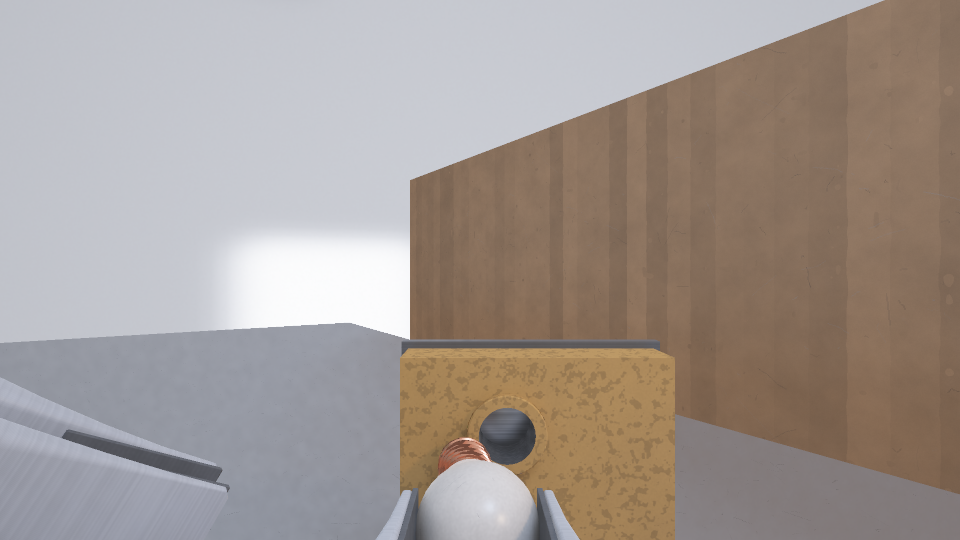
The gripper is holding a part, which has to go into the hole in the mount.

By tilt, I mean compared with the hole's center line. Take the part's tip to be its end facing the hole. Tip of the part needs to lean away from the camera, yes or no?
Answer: Yes
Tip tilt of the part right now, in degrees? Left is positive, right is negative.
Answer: +6.9°
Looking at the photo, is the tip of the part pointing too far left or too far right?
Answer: It's pointing too far left.
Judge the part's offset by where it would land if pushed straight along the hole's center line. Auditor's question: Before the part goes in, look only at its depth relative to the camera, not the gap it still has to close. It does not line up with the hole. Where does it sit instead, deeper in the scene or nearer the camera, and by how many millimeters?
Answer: Deeper in the scene, 7 mm
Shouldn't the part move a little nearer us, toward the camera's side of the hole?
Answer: Yes
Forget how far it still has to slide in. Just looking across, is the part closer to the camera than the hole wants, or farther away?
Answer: farther away
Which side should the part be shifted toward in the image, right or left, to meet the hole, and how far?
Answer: Right, 14 mm
